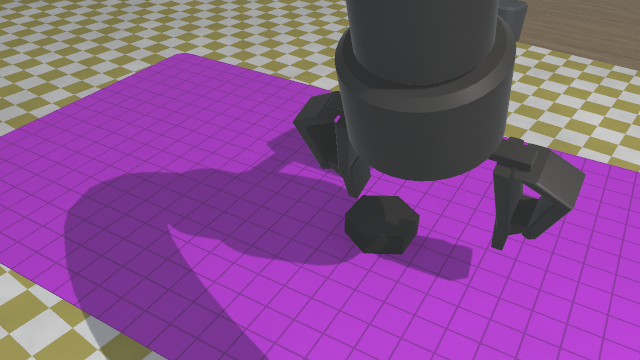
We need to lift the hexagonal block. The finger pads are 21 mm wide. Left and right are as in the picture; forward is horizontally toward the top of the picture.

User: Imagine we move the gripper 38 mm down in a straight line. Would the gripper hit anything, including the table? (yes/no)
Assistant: yes
